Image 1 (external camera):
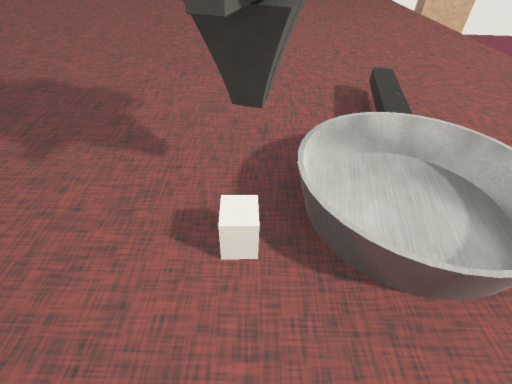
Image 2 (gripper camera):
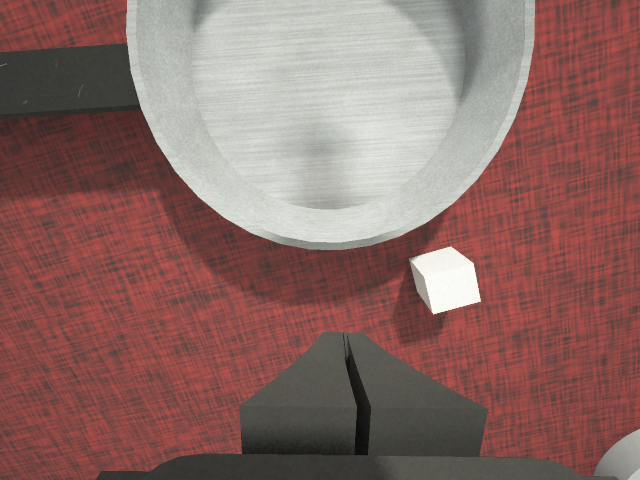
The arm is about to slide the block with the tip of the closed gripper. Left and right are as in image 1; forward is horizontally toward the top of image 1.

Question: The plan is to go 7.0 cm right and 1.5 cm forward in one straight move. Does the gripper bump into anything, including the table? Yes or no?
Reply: No
